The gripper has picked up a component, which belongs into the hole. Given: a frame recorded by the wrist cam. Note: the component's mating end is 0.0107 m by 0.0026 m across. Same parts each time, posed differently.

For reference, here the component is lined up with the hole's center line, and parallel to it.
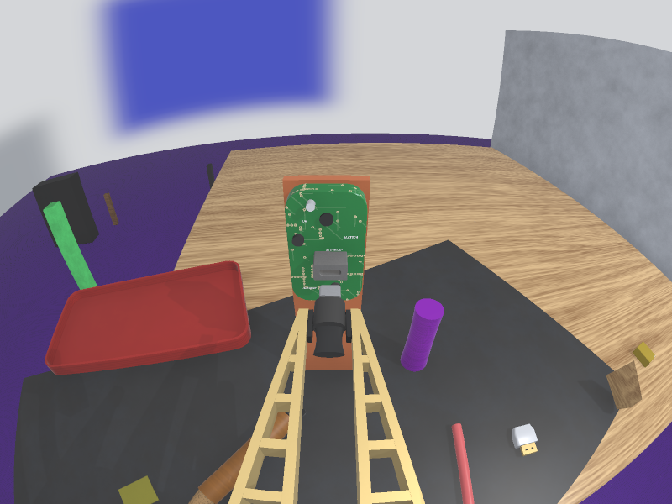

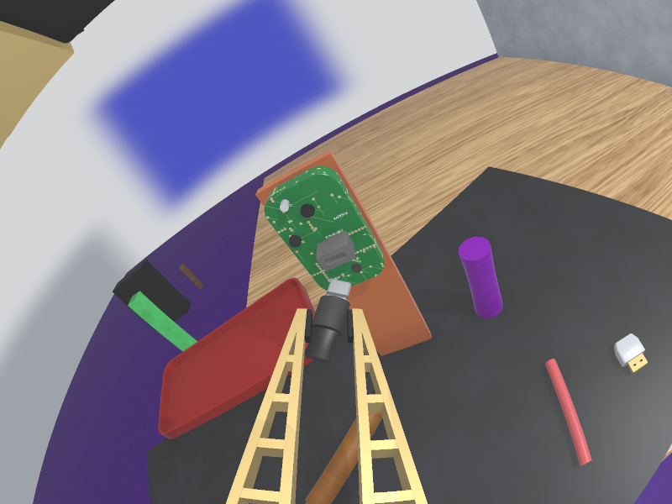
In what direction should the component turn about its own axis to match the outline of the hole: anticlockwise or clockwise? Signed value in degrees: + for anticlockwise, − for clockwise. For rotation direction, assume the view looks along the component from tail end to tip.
29

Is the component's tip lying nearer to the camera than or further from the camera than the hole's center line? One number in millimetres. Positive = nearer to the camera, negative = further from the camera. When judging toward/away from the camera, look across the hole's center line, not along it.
-5.2
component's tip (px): [341, 282]
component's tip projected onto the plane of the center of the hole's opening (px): [340, 266]
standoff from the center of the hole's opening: 12.8 mm

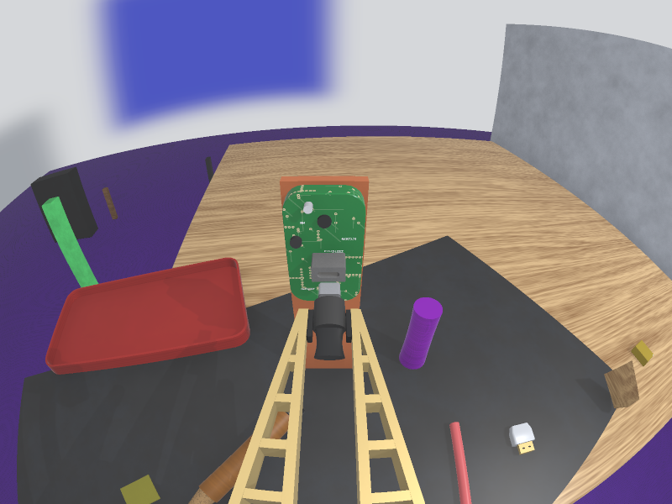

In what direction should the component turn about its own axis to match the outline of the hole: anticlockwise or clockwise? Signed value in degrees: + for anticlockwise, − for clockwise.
1

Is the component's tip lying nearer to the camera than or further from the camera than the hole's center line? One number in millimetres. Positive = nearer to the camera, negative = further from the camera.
2.6
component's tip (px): [329, 284]
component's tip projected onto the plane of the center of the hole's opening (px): [329, 271]
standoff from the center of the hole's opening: 10.2 mm

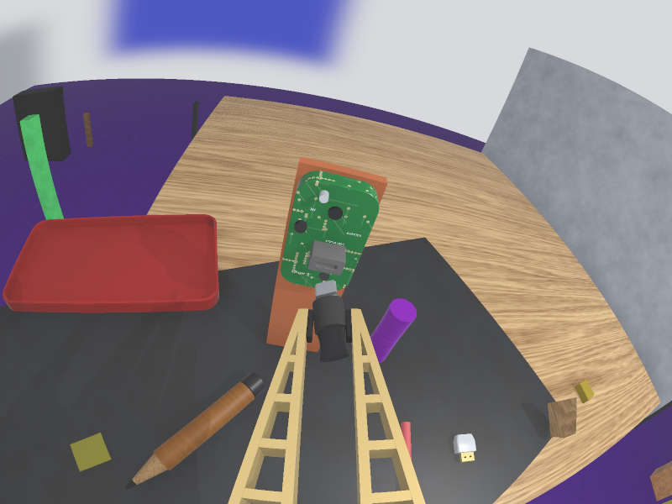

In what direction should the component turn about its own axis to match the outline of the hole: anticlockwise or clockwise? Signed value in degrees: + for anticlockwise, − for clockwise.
-28

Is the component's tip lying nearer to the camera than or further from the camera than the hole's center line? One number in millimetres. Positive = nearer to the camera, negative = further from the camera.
-0.3
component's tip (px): [325, 283]
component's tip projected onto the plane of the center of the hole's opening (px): [326, 266]
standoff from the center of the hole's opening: 12.3 mm

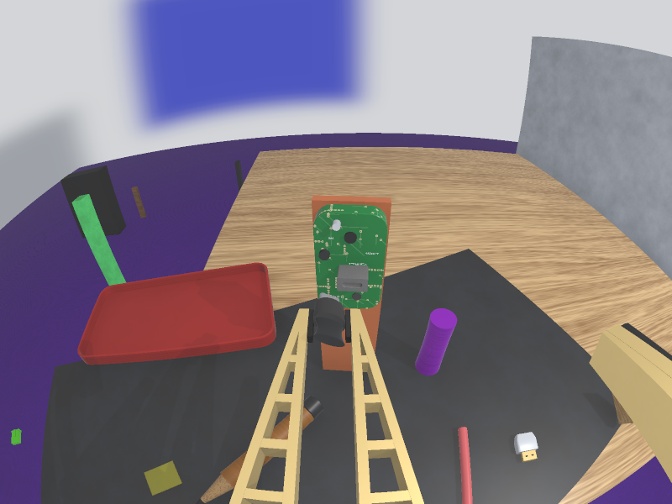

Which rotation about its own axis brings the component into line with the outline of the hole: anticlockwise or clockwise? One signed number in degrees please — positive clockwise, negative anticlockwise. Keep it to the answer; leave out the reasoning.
-22

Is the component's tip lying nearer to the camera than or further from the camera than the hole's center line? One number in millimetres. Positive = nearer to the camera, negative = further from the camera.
10.9
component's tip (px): [329, 297]
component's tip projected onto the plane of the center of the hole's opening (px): [333, 269]
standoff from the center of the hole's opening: 23.5 mm

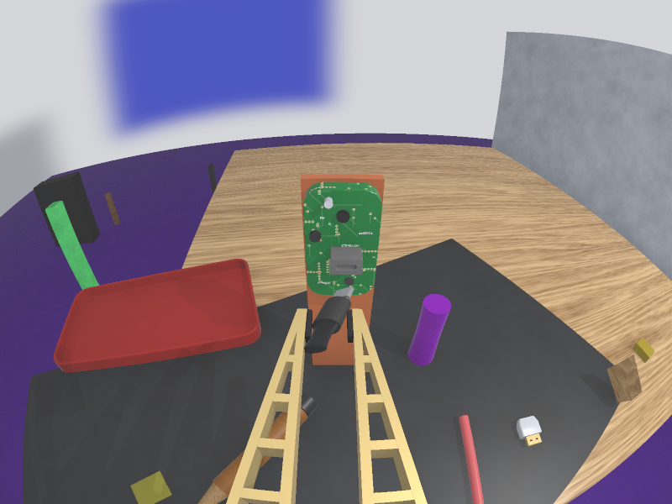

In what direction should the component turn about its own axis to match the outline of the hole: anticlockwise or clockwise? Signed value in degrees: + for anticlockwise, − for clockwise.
-31

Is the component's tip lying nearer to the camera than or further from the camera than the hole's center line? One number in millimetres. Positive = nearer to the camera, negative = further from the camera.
1.1
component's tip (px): [345, 290]
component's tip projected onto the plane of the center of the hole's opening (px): [344, 266]
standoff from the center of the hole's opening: 20.2 mm

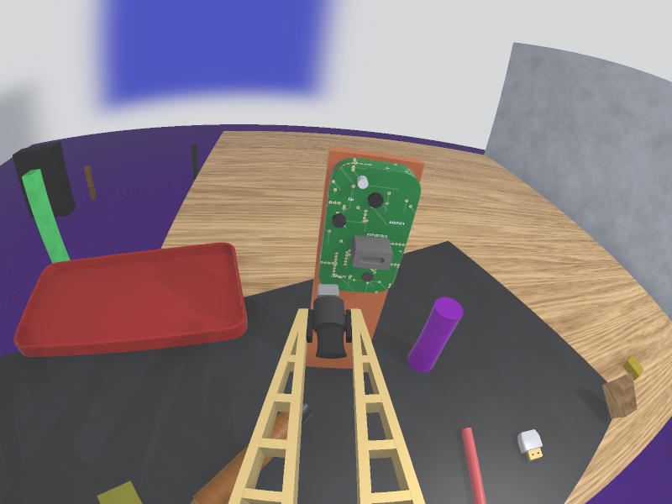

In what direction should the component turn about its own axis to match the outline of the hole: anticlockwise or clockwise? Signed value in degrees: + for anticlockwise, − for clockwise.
-3

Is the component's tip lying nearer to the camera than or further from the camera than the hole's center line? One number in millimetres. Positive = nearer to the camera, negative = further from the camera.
-13.6
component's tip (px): [327, 286]
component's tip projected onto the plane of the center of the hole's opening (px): [327, 285]
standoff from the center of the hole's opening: 0.3 mm
